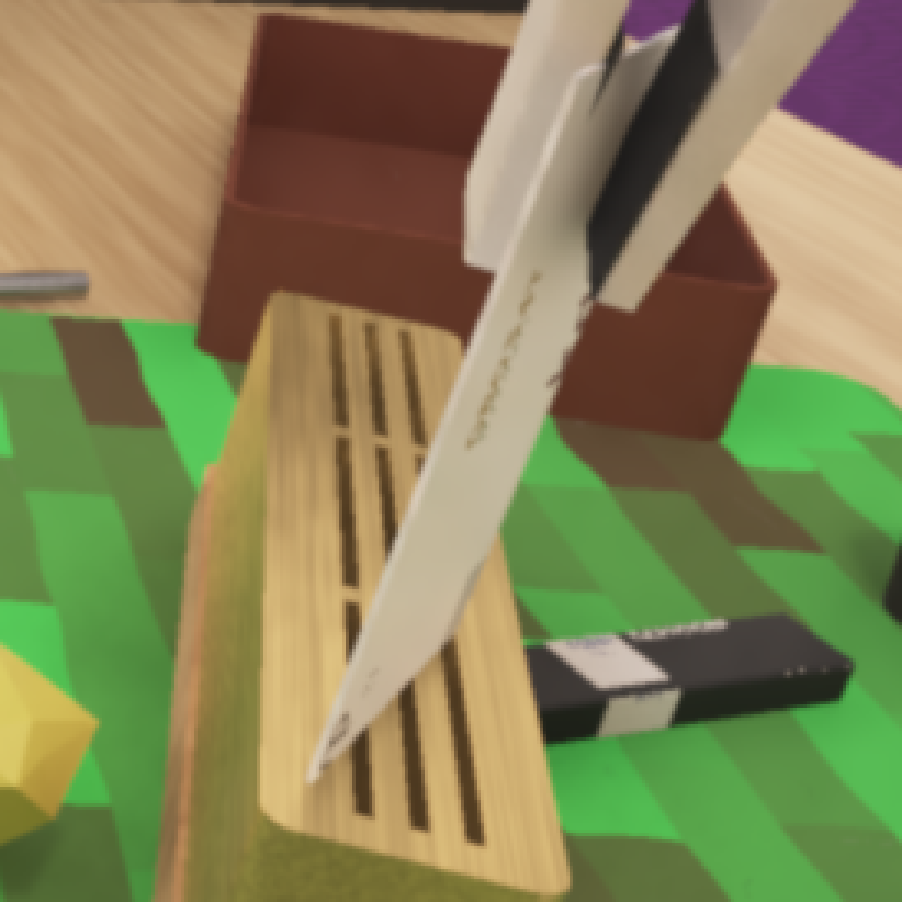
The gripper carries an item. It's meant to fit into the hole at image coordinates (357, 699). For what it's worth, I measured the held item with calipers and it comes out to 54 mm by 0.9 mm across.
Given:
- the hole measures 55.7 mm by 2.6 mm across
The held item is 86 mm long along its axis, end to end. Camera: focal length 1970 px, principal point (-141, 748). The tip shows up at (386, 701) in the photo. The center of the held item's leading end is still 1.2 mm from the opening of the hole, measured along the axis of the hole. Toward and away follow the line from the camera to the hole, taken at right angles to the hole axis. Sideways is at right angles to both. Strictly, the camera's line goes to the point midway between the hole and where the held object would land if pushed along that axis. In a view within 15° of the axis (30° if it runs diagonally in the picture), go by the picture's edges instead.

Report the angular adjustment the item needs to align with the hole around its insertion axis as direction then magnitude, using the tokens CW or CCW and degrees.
CCW 23

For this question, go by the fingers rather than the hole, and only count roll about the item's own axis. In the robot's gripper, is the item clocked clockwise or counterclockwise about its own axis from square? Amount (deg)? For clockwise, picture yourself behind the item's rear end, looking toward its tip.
clockwise, 23°

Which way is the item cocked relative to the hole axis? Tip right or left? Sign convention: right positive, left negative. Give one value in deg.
0
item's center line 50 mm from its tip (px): (525, 350)
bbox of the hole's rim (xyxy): [343, 599, 374, 819]
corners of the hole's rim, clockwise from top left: (343, 599), (360, 603), (374, 819), (354, 814)
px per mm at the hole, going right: 7.7
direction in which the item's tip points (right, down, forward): [-0.18, 0.81, 0.56]
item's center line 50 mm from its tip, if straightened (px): (525, 350)
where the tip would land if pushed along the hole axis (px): (383, 708)
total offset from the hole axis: 3.5 mm
